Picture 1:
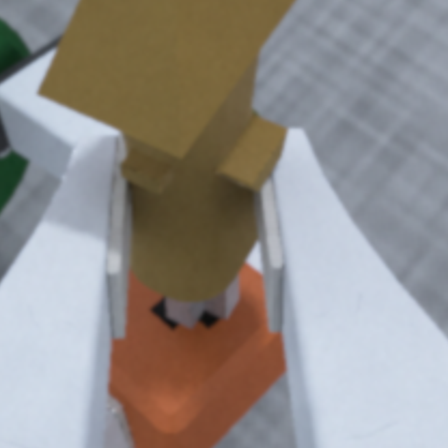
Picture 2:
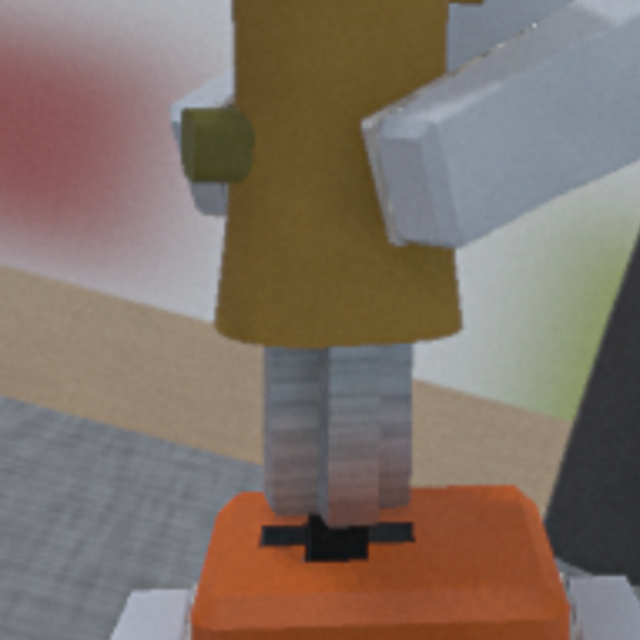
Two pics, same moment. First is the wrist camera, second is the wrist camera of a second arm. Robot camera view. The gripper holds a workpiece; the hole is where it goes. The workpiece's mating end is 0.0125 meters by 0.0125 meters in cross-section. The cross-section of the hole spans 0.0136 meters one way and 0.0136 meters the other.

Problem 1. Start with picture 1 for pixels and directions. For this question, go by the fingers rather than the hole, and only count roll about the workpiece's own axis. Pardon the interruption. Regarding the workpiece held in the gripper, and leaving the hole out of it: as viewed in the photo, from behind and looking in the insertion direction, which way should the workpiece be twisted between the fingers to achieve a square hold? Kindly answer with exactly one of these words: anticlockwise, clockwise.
anticlockwise
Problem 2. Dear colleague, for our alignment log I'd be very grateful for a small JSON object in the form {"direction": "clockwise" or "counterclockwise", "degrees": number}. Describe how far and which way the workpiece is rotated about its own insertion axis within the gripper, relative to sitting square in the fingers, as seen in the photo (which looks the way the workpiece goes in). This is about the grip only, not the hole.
{"direction": "clockwise", "degrees": 32}
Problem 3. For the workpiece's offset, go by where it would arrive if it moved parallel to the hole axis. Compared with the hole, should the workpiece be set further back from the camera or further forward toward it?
Further back
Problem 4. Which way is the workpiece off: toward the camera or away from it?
Toward the camera, 1.5 mm.
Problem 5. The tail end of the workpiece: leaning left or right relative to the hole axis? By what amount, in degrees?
Left, 1 degree
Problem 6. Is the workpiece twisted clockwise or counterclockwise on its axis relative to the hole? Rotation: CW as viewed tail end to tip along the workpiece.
Counterclockwise
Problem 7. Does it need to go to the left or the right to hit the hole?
left
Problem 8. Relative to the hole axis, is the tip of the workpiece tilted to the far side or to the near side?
Far side
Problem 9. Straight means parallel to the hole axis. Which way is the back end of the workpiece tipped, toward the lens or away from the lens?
Toward the lens
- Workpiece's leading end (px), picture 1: (199, 293)
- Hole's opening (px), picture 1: (190, 293)
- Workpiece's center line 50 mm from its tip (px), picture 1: (186, 90)
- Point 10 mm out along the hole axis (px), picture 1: (189, 258)
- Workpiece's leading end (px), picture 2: (336, 504)
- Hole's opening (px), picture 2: (337, 534)
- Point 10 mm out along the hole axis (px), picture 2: (333, 424)
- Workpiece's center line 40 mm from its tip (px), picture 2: (339, 47)
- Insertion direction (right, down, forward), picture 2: [0.02, 0.98, 0.22]
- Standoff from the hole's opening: 2.0 mm
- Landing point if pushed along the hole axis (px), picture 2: (337, 526)
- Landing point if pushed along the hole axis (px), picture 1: (199, 300)
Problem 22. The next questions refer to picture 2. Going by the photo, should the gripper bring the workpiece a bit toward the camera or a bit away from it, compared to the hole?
A bit toward the camera, 2.0 mm.
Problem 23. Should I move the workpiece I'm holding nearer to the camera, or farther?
I should move it nearer.
